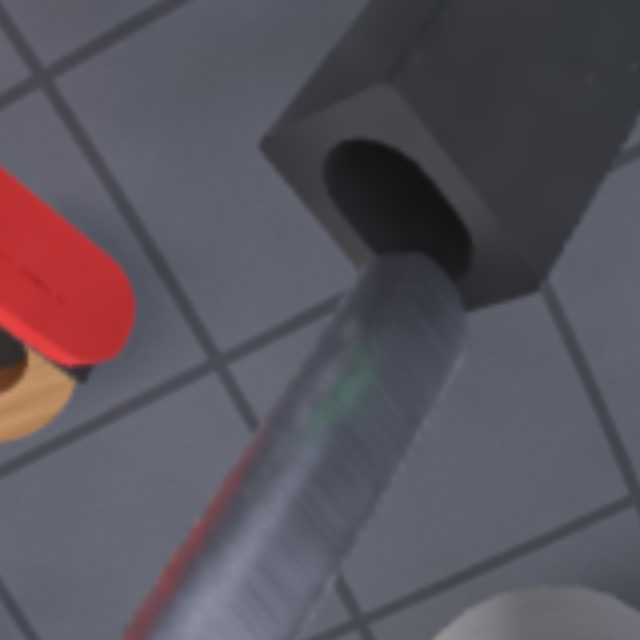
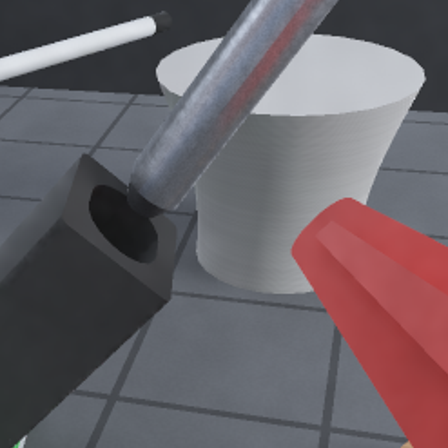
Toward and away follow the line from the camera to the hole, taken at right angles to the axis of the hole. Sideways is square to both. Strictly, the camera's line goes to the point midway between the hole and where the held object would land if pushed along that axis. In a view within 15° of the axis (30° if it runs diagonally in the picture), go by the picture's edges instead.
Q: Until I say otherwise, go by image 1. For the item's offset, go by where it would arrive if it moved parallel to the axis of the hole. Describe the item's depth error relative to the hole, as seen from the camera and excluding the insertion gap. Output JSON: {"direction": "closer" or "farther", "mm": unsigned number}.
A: {"direction": "farther", "mm": 4.8}

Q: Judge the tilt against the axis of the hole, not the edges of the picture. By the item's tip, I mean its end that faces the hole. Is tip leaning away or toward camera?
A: away

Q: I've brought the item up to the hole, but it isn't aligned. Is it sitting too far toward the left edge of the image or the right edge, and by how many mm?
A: The right edge, 6.4 mm

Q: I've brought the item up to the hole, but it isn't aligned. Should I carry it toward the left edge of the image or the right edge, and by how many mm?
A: The left edge, 6.4 mm

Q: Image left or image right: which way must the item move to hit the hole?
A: Image left

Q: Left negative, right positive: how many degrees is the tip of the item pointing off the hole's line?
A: -1.8°

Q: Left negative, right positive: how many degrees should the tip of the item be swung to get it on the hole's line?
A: 1.8°
